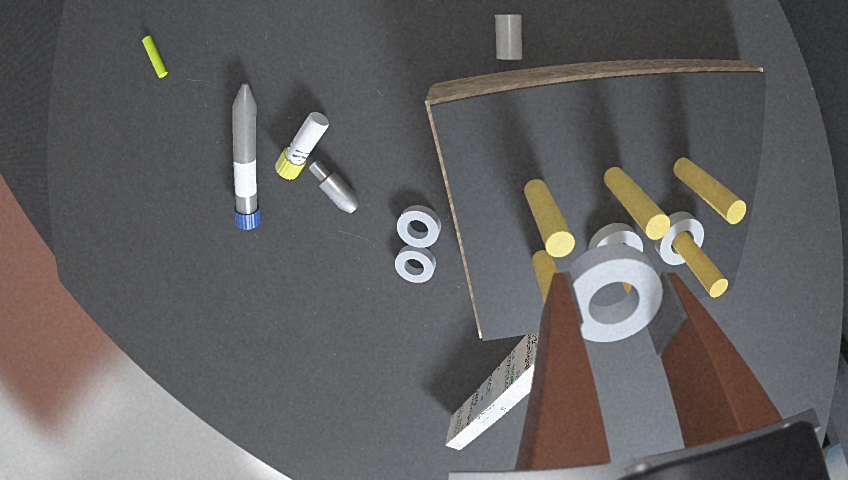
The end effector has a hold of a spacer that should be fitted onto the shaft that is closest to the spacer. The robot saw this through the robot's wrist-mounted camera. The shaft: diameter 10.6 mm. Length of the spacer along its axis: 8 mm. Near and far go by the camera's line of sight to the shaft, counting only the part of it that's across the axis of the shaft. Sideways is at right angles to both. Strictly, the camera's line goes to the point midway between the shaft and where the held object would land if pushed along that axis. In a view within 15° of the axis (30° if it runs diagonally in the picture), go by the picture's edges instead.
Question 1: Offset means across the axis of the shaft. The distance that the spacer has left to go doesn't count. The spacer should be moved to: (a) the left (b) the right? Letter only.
a
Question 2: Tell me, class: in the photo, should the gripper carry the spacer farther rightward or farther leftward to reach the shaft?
It should carry it farther leftward.
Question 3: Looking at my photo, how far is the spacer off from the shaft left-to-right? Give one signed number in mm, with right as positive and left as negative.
+8.4 mm
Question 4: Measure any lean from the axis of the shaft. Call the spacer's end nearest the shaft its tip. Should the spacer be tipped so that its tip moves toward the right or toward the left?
Its tip should move toward the left.
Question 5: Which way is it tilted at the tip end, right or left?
right
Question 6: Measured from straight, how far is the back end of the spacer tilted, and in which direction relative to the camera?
6°, toward the camera
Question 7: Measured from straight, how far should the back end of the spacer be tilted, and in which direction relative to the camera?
6°, away from the camera
